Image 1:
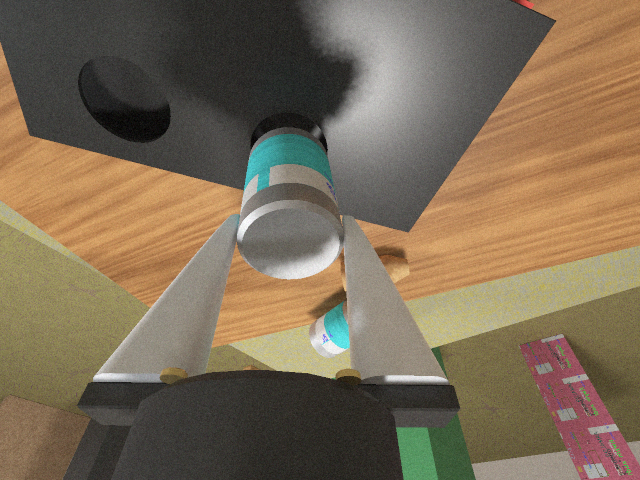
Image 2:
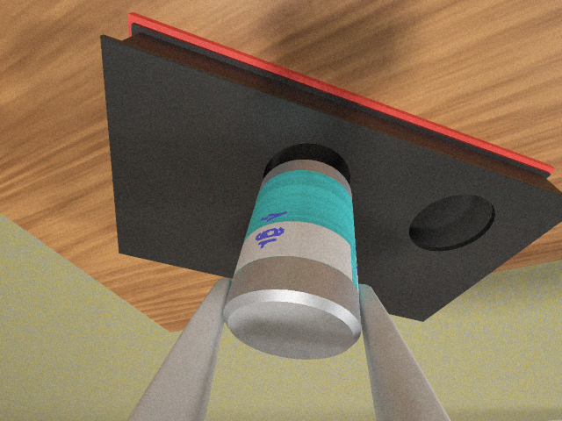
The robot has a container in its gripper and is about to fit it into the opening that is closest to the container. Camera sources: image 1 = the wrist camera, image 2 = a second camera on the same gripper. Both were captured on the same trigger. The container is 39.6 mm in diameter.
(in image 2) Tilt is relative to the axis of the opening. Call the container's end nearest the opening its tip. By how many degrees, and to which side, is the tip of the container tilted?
5° to the right
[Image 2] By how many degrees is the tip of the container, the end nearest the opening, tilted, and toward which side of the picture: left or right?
5° to the right
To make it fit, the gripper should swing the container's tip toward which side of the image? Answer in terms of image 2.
Left
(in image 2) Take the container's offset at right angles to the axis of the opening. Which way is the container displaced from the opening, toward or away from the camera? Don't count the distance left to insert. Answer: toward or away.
toward
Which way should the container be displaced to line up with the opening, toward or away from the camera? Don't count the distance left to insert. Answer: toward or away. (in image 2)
away
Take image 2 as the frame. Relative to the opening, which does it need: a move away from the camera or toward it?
away
